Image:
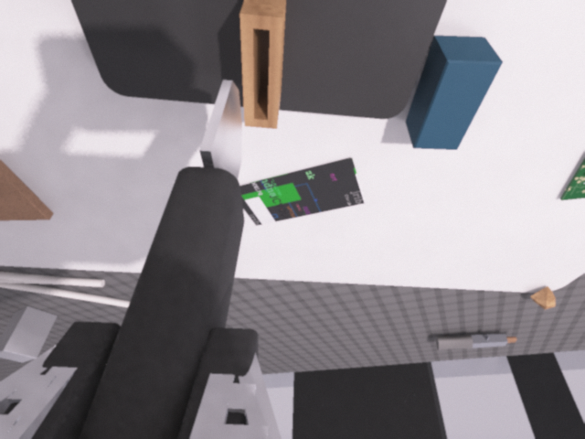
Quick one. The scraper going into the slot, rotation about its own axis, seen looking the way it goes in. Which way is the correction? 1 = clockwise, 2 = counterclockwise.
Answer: 1
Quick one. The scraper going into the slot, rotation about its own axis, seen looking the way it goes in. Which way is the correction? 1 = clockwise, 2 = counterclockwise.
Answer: 1
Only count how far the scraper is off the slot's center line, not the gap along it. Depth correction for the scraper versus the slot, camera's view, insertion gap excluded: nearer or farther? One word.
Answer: nearer
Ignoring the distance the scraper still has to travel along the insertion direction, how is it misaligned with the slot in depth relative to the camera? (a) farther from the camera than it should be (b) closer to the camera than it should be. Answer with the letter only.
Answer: a
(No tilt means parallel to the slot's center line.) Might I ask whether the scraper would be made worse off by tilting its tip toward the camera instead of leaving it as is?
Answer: Yes
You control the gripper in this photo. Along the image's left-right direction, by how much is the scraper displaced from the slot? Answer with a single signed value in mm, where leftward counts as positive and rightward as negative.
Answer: +4.6 mm
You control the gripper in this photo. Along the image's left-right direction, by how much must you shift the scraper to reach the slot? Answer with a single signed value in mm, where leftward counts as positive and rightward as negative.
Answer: -4.6 mm
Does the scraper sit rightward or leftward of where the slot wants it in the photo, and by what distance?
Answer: Leftward, 4.6 mm
